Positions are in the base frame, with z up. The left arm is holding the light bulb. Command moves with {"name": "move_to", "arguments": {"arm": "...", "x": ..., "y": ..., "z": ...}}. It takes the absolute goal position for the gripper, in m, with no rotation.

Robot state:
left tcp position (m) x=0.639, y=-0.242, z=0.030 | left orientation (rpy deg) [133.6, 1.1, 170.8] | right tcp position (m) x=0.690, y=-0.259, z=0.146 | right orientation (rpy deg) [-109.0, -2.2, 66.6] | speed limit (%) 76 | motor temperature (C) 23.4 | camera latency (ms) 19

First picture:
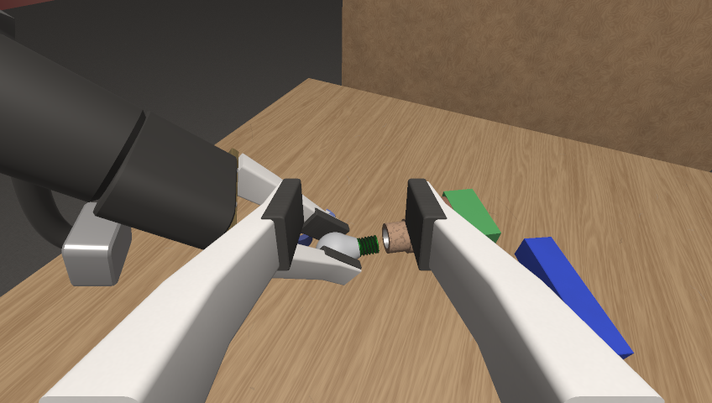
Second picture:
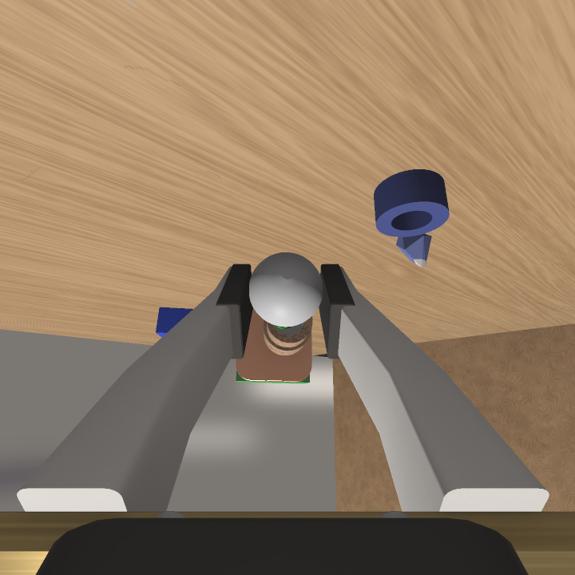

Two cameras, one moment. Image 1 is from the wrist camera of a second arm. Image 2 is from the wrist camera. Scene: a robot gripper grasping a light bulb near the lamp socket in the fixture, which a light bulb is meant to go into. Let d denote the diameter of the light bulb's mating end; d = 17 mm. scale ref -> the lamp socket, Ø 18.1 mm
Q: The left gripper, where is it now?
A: x=0.639, y=-0.242, z=0.030
